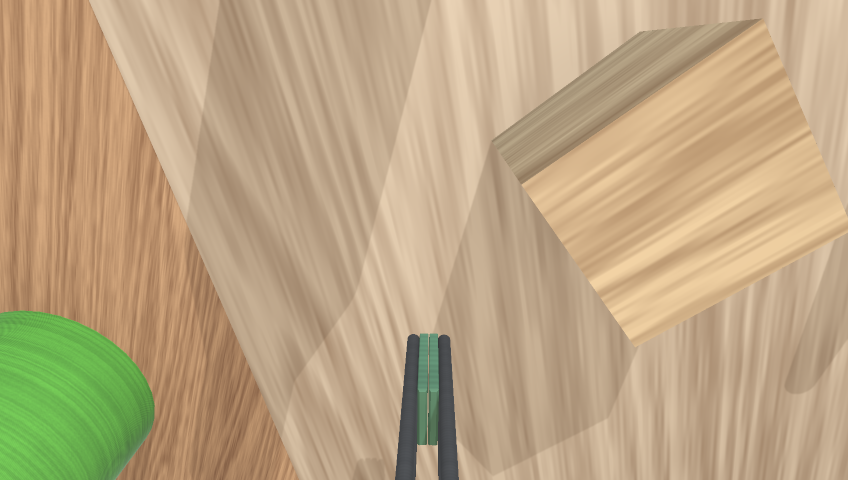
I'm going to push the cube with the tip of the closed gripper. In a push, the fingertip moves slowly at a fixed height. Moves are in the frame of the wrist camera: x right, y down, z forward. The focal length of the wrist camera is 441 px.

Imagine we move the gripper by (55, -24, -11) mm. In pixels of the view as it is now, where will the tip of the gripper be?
(656, 273)

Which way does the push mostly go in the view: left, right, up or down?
right

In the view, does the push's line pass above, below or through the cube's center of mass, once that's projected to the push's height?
Below it

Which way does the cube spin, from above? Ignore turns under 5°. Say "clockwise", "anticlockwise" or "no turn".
anticlockwise

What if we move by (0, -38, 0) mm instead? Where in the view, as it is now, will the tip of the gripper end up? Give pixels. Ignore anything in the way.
(428, 216)

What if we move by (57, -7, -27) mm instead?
(703, 360)
